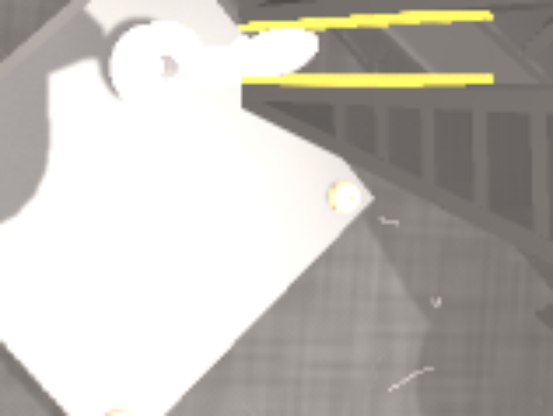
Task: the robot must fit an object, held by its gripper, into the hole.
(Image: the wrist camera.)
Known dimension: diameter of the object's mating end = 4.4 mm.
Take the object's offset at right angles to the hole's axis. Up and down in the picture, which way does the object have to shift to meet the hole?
Up
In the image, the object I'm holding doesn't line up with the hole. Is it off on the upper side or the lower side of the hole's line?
lower
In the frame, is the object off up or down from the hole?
down
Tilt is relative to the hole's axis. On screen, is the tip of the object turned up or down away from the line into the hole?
down
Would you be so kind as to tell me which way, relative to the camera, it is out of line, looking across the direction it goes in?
Toward the camera
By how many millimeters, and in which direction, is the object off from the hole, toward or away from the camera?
2.3 mm toward the camera
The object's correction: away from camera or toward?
Away from the camera.
